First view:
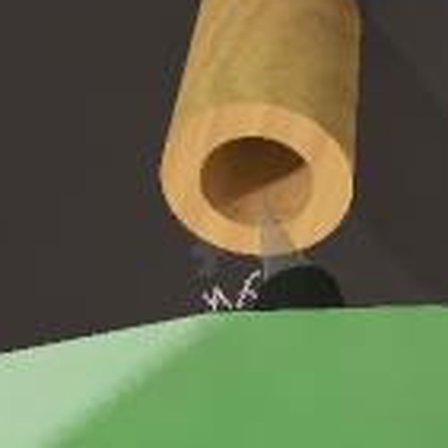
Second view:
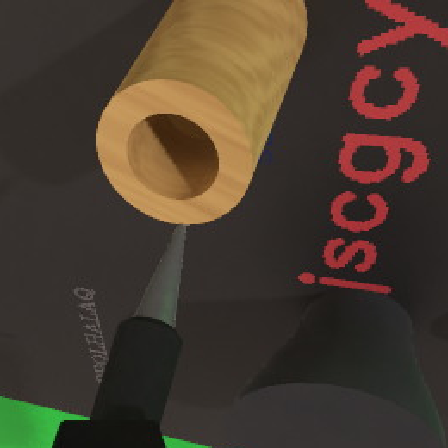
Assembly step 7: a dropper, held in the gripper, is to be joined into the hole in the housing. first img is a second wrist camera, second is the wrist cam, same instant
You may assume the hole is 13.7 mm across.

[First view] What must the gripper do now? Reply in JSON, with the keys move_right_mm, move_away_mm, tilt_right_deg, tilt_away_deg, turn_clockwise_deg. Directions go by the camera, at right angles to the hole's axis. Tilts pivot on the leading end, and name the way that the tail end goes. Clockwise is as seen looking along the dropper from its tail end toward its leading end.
{"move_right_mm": -1.0, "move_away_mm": 5.2, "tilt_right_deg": -16, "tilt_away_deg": 6, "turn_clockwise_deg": 0}
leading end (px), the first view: (262, 207)
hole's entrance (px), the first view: (256, 183)
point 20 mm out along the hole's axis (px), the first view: (240, 298)
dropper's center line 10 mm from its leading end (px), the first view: (282, 261)
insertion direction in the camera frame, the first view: [0.02, -0.66, 0.75]
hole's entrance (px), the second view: (171, 159)
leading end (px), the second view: (182, 225)
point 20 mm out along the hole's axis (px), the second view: (123, 254)
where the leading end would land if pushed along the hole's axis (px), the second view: (204, 177)
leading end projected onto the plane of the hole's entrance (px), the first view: (270, 150)
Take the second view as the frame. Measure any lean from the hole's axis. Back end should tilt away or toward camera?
toward
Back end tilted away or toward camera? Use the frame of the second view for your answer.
away
